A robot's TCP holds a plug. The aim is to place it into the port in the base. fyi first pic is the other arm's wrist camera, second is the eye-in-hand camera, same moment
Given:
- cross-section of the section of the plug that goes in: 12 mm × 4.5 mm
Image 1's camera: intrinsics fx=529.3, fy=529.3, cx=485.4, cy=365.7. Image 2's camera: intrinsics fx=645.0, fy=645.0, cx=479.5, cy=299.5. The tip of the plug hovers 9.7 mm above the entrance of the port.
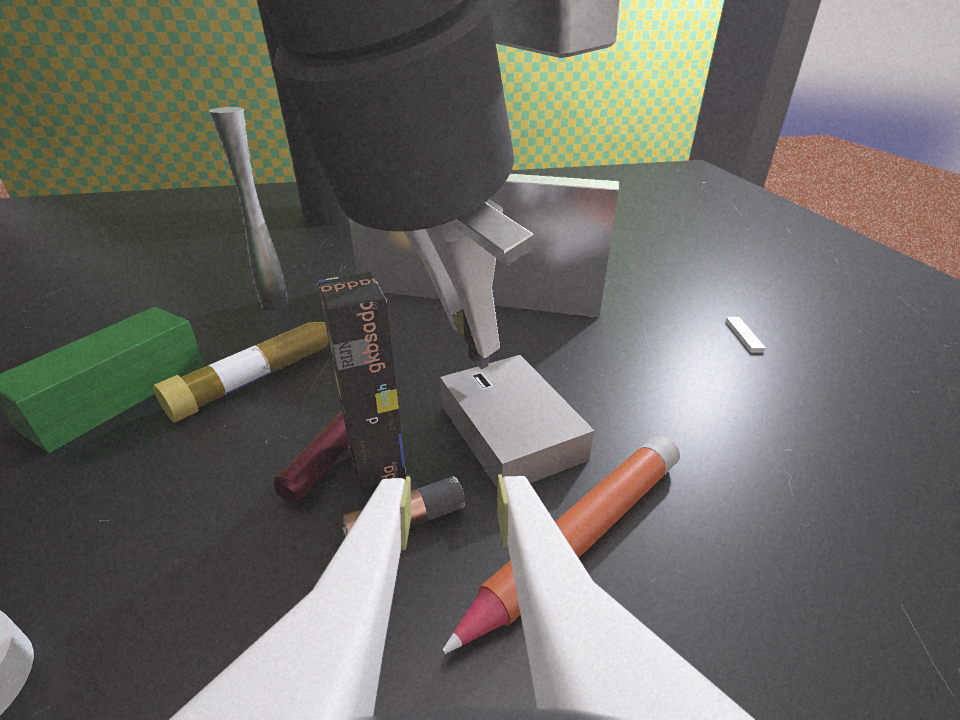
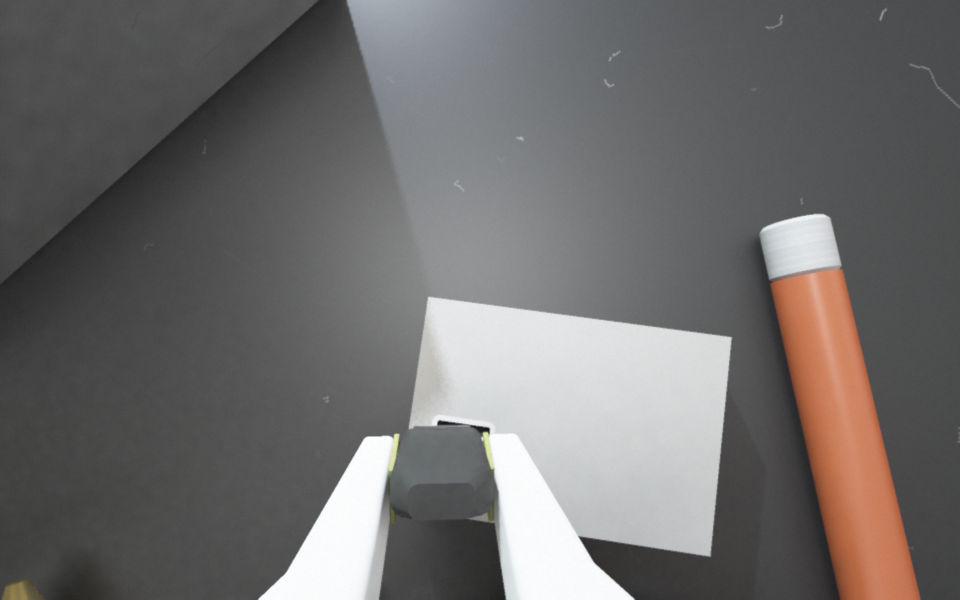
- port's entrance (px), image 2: x=462, y=434
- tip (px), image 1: x=478, y=361
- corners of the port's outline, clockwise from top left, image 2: x=437, y=419, x=490, y=427, x=487, y=448, x=434, y=440
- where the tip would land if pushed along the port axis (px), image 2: x=446, y=431
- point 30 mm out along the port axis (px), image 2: x=450, y=449
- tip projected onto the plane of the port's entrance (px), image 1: x=478, y=376
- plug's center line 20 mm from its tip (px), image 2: x=441, y=457
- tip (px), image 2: x=441, y=435
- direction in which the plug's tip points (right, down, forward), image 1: [0.02, 0.72, 0.69]
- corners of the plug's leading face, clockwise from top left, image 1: x=468, y=357, x=475, y=353, x=488, y=366, x=481, y=370
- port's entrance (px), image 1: x=481, y=380

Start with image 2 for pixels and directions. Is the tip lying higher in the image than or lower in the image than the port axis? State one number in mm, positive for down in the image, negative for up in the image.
-0.5
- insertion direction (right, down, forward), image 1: [-0.01, 0.82, 0.58]

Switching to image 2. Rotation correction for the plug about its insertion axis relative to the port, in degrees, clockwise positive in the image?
+8

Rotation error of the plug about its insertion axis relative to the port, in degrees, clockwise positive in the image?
-8

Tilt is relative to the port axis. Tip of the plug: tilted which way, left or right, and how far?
6° to the left

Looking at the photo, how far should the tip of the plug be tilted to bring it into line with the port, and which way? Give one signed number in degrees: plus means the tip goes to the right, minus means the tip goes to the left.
6°
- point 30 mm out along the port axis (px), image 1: x=482, y=332

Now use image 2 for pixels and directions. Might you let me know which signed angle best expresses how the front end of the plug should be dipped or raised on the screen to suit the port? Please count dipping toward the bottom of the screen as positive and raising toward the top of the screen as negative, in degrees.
+6°
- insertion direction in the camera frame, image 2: [0.05, 0.11, 0.99]

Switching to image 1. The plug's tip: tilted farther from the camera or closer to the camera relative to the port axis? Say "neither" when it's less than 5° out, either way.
farther

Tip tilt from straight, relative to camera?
9° away from the camera.
